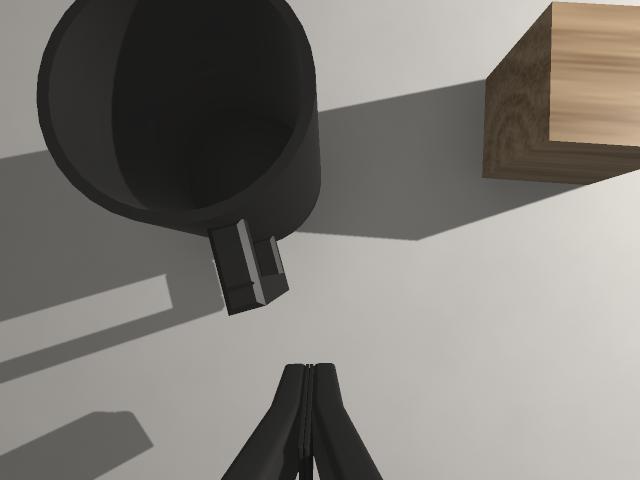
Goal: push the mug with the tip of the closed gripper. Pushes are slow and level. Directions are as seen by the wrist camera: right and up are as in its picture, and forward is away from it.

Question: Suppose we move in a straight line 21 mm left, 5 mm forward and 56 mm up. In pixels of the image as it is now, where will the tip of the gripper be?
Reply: (261, 250)

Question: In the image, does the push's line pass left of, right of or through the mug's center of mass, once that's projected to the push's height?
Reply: Through it

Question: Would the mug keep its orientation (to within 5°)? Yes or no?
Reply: Yes
